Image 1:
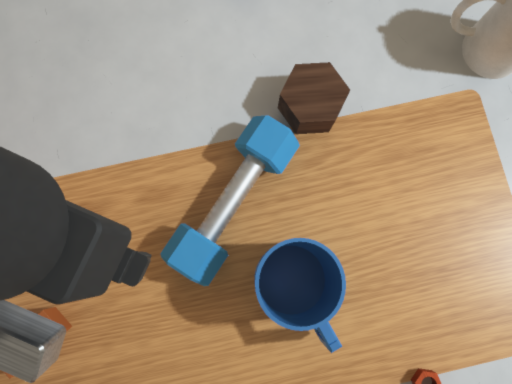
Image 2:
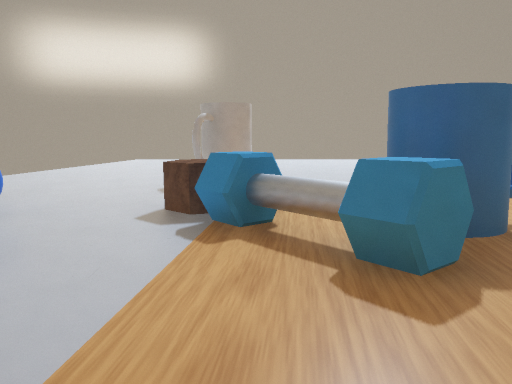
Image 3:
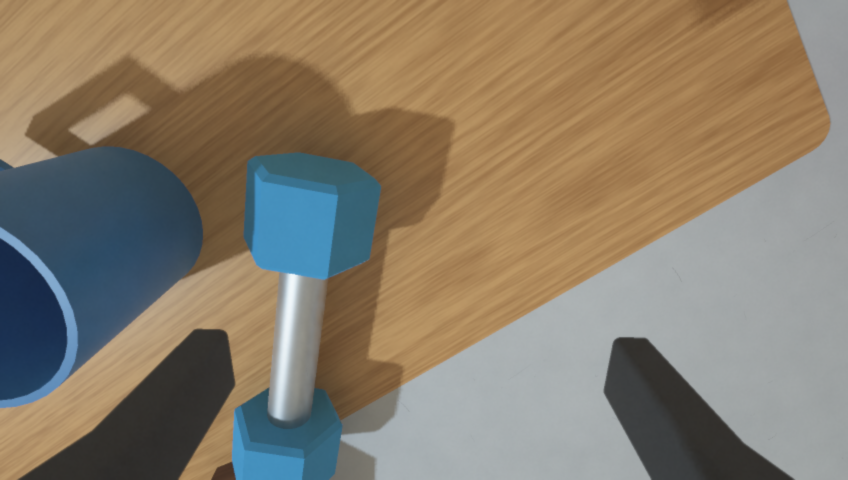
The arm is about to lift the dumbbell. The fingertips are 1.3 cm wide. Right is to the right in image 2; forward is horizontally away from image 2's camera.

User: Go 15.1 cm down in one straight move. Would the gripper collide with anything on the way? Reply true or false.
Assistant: true
